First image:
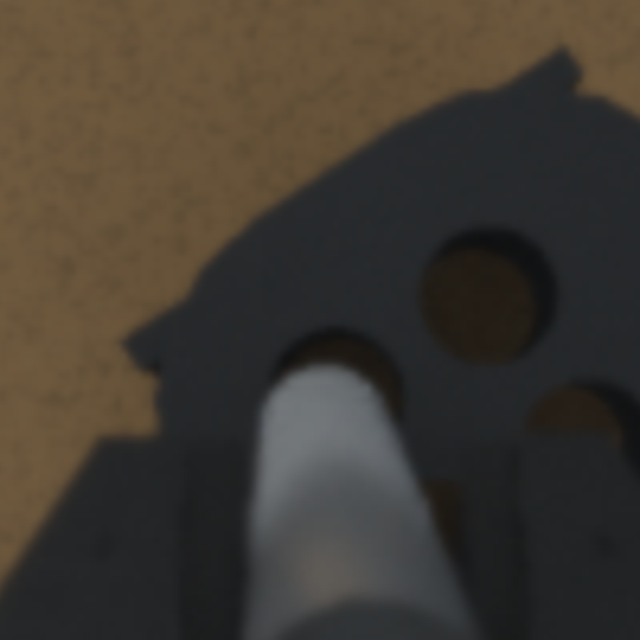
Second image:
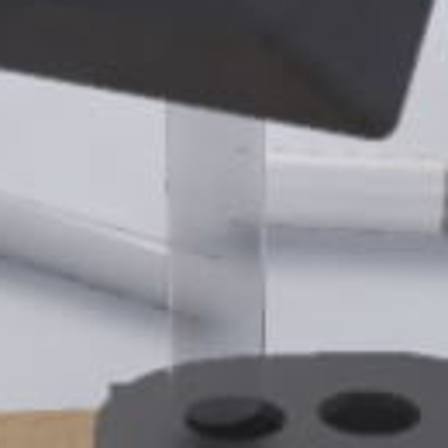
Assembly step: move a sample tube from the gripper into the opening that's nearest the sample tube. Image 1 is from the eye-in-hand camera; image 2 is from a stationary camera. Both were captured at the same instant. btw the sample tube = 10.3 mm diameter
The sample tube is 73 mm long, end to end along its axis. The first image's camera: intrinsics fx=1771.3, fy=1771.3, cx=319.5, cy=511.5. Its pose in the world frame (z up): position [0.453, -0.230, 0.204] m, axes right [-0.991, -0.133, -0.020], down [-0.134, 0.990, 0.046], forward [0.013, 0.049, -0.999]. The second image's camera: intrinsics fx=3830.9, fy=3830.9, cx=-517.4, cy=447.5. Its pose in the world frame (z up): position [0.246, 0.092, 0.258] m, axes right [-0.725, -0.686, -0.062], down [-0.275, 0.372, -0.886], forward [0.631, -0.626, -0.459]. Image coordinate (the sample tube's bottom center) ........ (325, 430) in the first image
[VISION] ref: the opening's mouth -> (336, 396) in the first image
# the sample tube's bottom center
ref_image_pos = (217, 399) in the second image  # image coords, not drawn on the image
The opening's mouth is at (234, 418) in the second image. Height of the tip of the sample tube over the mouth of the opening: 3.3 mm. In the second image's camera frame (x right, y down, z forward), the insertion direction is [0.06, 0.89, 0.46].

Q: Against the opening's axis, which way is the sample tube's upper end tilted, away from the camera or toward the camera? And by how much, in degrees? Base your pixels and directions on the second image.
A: toward, 9°
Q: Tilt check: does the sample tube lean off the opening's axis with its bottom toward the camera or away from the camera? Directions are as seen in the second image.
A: away
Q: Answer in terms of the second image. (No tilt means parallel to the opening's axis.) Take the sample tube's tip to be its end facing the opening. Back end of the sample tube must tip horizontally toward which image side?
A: Right
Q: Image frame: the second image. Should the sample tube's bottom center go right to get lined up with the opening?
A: yes
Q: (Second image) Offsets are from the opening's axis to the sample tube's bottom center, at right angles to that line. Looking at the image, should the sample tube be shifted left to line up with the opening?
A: No
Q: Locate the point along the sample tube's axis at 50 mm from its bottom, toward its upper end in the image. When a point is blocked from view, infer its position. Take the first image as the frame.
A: (348, 584)
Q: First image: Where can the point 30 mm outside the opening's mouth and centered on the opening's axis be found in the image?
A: (330, 388)
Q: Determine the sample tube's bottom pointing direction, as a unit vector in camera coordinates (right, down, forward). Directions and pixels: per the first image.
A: [-0.02, -0.20, 0.98]
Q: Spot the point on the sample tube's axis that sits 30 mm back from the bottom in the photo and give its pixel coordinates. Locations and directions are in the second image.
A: (215, 169)
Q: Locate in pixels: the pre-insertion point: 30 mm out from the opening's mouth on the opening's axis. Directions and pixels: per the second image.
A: (242, 169)
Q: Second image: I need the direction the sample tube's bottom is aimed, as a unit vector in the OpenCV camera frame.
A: [0.12, 0.80, 0.58]
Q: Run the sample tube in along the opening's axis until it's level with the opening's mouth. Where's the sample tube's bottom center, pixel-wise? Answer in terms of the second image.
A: (216, 426)
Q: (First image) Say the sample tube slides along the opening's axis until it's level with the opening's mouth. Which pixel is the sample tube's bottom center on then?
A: (325, 430)
